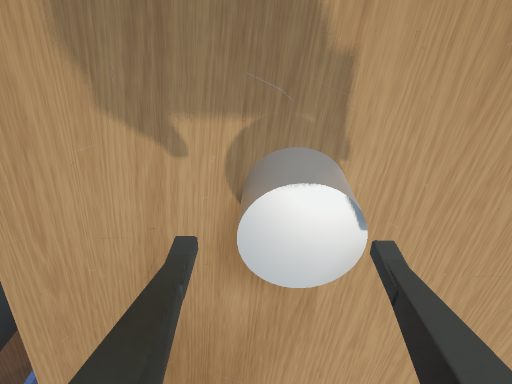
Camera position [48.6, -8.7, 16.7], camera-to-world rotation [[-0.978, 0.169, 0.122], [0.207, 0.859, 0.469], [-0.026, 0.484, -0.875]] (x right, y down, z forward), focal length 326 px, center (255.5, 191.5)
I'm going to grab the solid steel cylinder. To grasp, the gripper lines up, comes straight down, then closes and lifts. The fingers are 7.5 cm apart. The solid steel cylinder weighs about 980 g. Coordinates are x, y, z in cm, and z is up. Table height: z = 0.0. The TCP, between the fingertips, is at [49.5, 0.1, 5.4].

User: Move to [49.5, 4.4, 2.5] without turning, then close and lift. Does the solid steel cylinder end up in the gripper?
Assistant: No.
